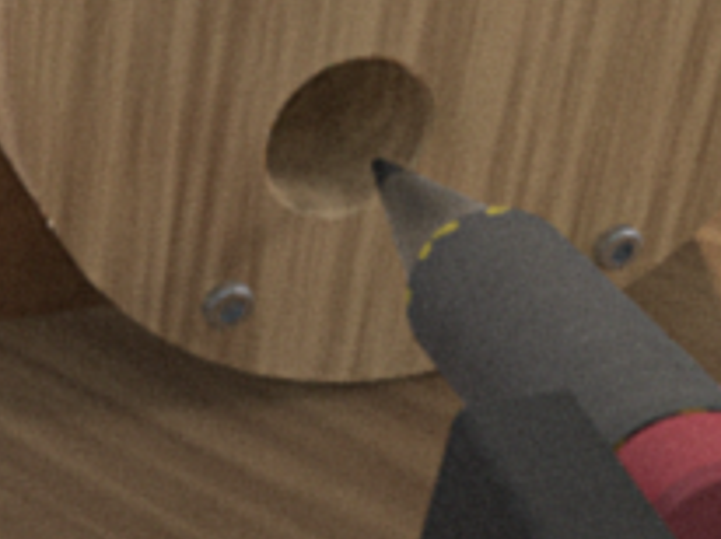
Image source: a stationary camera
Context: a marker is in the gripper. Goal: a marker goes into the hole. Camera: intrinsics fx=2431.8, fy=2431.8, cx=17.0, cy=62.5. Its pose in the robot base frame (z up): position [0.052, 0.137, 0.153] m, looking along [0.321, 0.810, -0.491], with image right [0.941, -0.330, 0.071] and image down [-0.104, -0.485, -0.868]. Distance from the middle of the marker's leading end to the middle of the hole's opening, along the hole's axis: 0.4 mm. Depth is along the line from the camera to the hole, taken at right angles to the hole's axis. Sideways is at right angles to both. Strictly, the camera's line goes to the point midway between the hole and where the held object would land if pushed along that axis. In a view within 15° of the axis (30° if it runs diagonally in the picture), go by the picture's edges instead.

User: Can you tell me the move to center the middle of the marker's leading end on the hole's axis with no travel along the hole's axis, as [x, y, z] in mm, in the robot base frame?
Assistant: [-4.0, 0.0, 3.8]
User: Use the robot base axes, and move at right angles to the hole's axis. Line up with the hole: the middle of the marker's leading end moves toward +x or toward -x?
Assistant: -x
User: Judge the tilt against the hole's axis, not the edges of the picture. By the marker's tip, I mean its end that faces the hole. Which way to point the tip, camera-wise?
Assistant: Toward the camera.
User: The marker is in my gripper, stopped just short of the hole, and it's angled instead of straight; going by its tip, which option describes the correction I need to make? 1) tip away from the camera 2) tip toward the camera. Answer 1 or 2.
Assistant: 2
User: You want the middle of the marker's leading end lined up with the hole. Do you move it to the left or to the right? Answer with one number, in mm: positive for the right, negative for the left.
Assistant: -0.5
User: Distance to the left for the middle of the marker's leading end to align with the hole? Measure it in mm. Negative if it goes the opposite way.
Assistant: 0.5
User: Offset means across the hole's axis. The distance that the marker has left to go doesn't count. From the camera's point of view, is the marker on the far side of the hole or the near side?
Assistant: The far side
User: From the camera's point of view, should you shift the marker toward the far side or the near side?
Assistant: The near side
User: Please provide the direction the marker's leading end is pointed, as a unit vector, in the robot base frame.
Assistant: [0.21, 0.94, -0.25]
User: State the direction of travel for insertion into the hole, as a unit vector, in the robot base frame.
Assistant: [0.00, 1.00, 0.00]
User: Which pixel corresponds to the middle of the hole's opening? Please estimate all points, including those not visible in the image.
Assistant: x=349, y=138
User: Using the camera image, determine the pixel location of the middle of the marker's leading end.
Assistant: x=377, y=164
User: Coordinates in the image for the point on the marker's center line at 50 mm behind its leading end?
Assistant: x=516, y=319
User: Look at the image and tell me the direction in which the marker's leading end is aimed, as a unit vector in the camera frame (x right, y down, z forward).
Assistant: [-0.13, -0.26, 0.96]
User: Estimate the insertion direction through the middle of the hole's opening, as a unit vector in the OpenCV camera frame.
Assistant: [-0.33, -0.48, 0.81]
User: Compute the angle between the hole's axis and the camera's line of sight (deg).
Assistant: 42°
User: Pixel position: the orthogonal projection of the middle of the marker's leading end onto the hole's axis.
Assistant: x=351, y=140
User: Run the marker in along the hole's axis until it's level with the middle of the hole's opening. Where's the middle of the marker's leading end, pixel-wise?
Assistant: x=376, y=162
